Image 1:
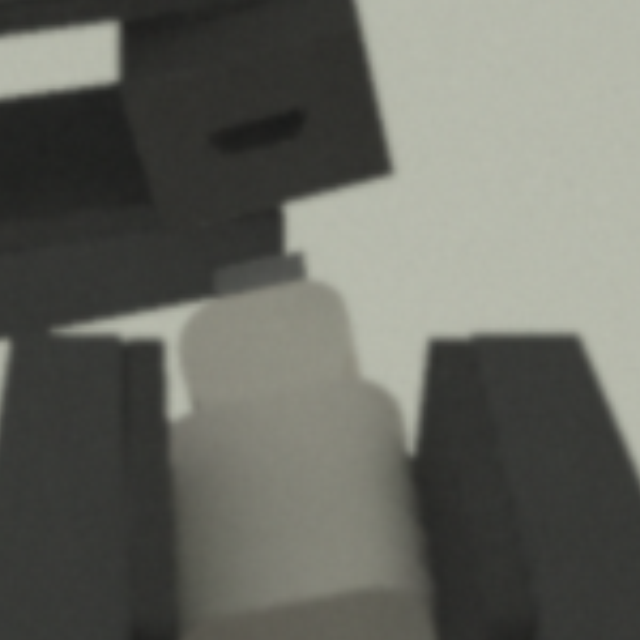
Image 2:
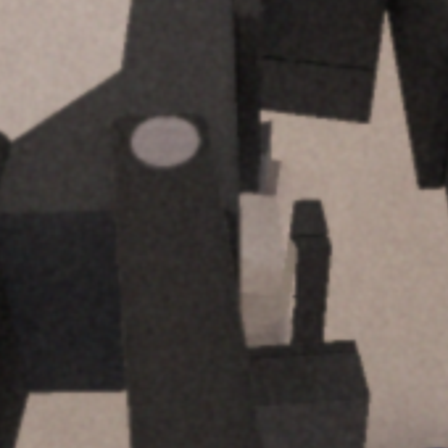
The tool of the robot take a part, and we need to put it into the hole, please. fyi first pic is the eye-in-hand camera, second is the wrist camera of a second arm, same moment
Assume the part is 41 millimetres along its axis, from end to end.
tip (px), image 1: (260, 267)
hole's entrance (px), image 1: (259, 134)
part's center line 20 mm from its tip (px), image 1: (279, 433)
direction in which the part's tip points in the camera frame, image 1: [-0.01, -0.68, 0.73]
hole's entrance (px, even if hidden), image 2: (318, 69)
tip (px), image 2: (263, 136)
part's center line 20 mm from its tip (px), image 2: (257, 265)
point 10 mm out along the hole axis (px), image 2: (313, 141)
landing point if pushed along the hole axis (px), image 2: (266, 72)
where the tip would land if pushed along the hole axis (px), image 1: (253, 205)

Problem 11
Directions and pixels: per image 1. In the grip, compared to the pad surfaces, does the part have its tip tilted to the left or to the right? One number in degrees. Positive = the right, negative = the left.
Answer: 0

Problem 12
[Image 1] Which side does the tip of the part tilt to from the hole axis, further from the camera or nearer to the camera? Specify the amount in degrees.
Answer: 0°

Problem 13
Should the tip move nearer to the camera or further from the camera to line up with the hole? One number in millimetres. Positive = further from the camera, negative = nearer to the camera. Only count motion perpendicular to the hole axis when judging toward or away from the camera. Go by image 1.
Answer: -6

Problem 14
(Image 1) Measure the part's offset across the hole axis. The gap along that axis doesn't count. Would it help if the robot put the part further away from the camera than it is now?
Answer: No

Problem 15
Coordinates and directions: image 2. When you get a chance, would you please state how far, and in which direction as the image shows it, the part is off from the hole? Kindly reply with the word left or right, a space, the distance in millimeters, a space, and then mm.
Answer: left 6 mm

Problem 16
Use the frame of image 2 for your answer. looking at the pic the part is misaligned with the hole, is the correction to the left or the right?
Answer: to the right
